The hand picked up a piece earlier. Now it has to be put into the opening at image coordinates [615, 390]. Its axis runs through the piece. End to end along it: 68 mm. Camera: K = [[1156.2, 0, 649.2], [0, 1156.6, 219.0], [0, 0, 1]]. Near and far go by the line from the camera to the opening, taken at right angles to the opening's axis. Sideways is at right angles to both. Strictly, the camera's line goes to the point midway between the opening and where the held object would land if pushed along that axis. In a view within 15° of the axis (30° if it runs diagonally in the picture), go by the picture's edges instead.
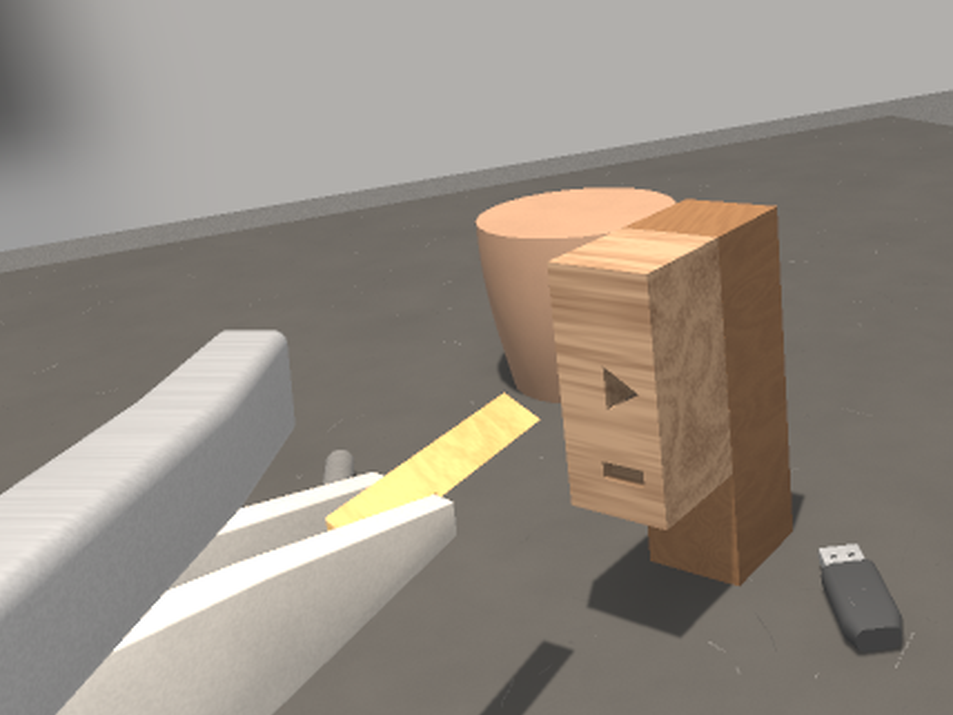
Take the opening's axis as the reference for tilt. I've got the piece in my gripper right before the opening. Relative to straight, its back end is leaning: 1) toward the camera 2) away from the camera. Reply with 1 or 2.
1
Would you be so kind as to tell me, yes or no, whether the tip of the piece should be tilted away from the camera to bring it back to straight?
No
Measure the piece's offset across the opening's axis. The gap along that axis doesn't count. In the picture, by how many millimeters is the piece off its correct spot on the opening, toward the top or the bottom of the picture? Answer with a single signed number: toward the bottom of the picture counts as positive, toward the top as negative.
-7.8 mm
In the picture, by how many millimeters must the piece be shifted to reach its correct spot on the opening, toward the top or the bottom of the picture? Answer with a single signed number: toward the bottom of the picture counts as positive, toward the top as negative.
+7.8 mm
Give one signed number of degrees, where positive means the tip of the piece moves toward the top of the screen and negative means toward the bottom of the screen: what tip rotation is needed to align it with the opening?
-4
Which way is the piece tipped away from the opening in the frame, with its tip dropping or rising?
rising
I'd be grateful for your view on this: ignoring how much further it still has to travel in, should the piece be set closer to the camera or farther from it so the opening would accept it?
closer
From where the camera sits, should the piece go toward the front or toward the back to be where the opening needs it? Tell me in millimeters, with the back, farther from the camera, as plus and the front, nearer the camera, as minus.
-10.8 mm
